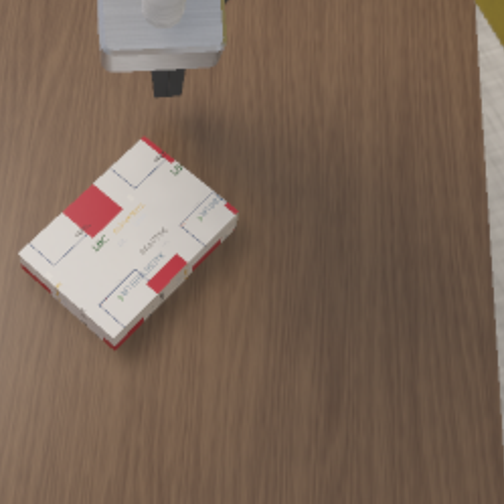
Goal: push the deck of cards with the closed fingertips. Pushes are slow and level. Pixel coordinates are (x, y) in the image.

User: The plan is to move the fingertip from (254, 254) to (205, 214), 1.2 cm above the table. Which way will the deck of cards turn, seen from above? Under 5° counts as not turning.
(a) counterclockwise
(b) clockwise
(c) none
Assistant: a
